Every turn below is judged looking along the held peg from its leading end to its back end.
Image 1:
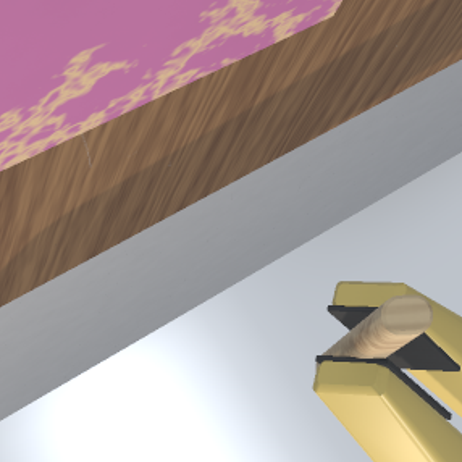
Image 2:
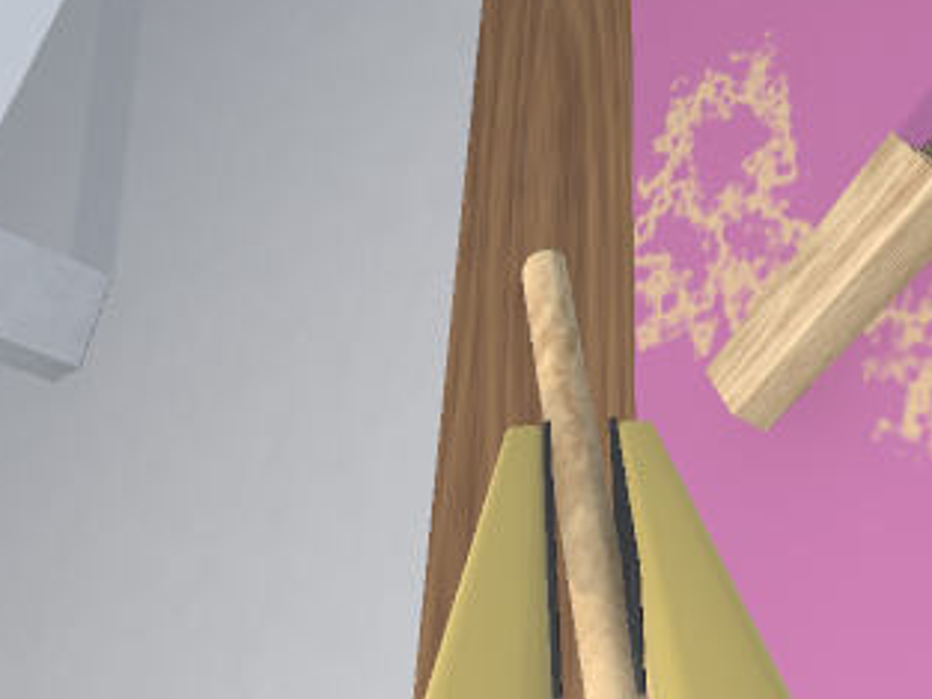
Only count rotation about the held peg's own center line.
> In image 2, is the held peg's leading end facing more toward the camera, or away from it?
Away
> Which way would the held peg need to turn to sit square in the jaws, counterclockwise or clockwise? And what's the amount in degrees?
17.1° clockwise
